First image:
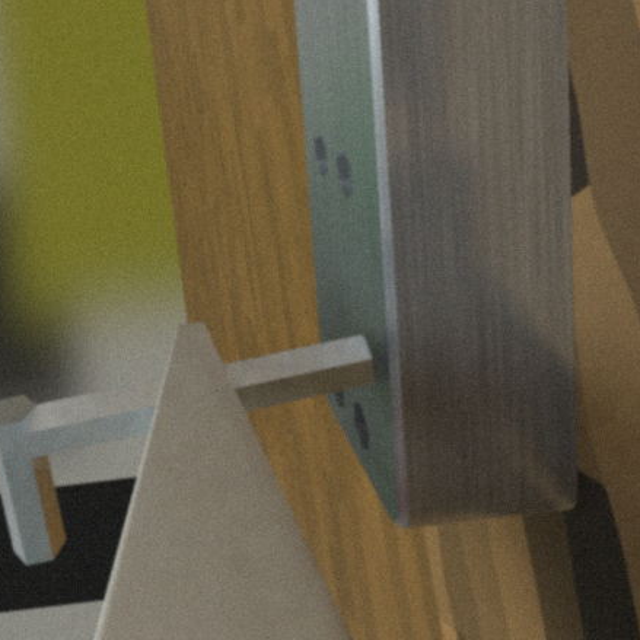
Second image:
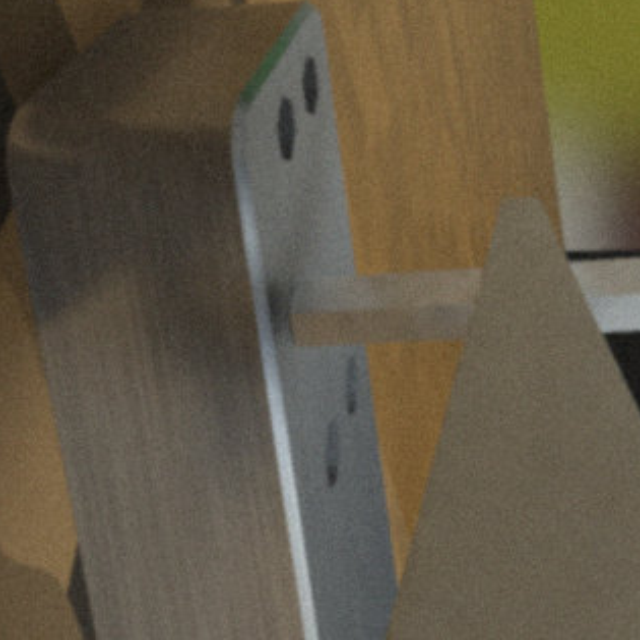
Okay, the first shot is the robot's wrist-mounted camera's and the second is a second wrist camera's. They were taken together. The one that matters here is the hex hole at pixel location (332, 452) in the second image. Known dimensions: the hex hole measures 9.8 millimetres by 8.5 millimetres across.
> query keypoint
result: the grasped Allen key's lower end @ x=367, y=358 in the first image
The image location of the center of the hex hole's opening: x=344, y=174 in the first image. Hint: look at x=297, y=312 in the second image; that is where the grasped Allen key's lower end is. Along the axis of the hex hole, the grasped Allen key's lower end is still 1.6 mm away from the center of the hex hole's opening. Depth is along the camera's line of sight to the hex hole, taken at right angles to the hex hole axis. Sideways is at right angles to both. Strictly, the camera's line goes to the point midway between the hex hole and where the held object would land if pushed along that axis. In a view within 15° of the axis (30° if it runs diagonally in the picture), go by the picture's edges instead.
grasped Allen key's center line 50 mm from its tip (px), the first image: x=92, y=417
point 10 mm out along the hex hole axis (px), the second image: x=398, y=452
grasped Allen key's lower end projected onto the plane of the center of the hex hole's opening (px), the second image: x=286, y=312
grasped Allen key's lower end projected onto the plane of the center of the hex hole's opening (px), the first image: x=376, y=357

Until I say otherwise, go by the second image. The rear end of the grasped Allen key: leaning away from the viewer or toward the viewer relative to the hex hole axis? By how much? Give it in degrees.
toward, 5°

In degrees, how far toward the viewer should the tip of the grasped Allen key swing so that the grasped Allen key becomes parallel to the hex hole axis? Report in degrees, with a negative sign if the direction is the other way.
5

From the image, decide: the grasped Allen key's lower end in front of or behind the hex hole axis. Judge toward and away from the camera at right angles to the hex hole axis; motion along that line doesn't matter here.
in front

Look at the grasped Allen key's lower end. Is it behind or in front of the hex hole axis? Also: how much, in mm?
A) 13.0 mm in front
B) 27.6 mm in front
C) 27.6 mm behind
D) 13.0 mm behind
B
